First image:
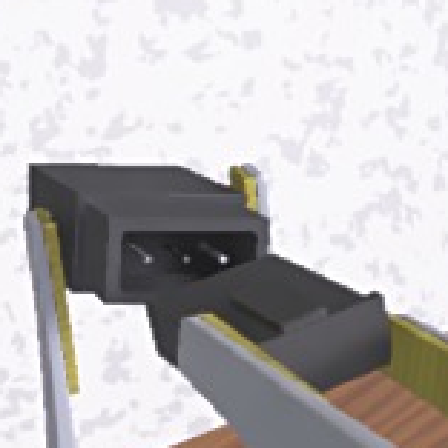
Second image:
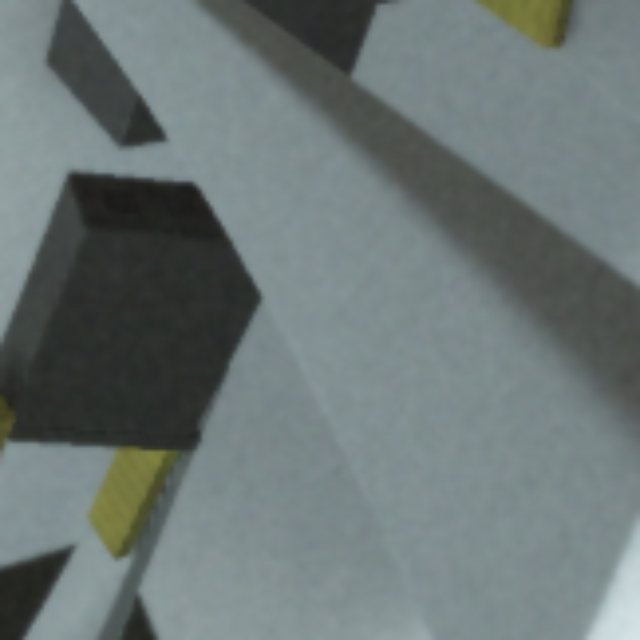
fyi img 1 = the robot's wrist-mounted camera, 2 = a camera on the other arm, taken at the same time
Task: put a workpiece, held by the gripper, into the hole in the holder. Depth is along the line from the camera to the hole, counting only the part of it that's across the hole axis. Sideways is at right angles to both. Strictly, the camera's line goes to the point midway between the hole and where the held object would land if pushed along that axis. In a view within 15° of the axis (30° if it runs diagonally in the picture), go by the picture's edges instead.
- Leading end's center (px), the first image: (217, 303)
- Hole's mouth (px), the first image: (189, 261)
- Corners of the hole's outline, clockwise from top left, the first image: (121, 230), (258, 231), (253, 291), (118, 292)
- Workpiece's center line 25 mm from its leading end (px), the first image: (303, 355)
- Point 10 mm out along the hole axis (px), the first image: (215, 277)
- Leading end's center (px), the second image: (180, 206)
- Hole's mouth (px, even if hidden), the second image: (195, 86)
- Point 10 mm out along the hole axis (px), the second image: (165, 174)
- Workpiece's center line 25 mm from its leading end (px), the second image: (93, 399)
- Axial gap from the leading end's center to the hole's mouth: 11 mm
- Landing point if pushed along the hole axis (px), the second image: (215, 108)
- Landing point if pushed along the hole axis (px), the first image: (189, 284)
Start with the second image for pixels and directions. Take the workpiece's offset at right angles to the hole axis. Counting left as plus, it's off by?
-2 mm
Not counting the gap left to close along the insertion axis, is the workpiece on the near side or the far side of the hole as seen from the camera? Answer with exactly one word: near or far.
near
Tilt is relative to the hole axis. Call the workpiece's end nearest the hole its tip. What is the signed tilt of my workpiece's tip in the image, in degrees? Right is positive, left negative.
2°
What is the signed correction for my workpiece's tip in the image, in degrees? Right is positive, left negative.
-2°
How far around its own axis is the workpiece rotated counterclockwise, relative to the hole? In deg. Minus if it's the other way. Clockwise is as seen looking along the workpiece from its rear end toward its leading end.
19
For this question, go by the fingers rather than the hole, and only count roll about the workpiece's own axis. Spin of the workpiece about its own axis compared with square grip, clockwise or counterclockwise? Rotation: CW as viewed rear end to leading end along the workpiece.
Counterclockwise
